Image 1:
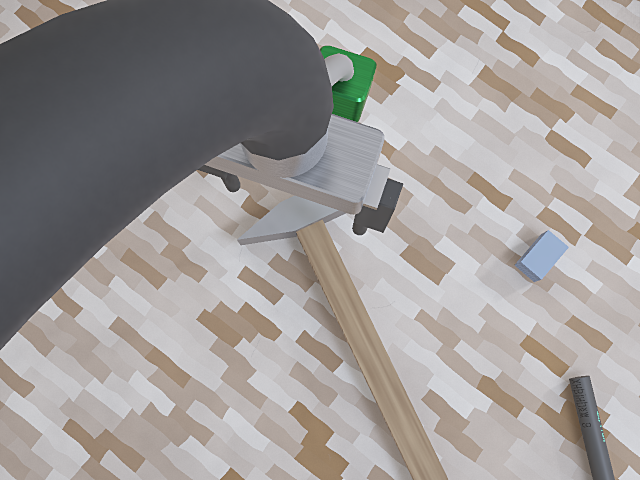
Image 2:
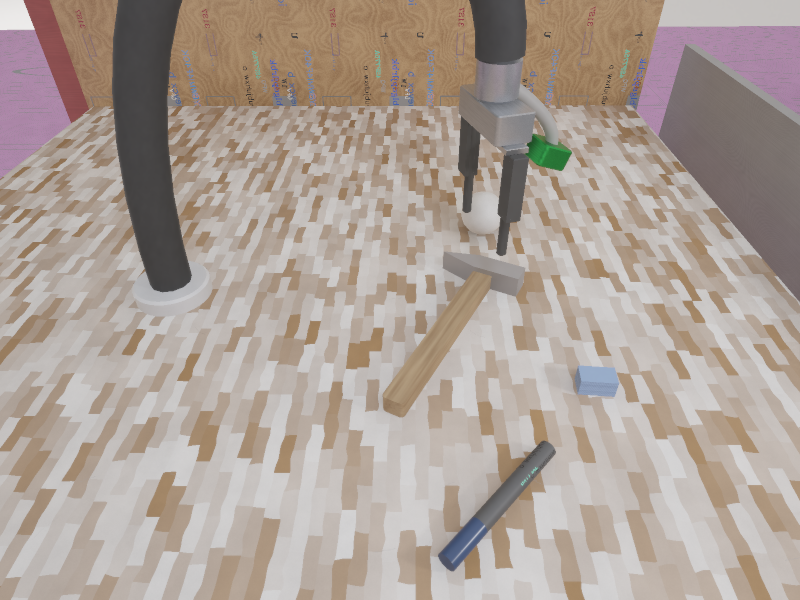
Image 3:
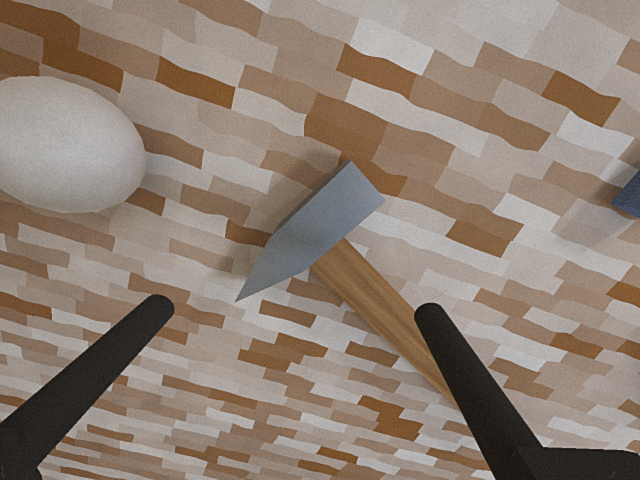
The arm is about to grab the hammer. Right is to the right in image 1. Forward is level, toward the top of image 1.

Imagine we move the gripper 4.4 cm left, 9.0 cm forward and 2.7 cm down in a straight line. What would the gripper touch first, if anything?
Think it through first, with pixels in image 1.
Path of the gripper's tip: [296, 207] to [243, 105]
Height above the table: 7.4 cm to 4.7 cm
After 6.9 cm, a finger hits the ball at [197, 115].
Answer: The ball
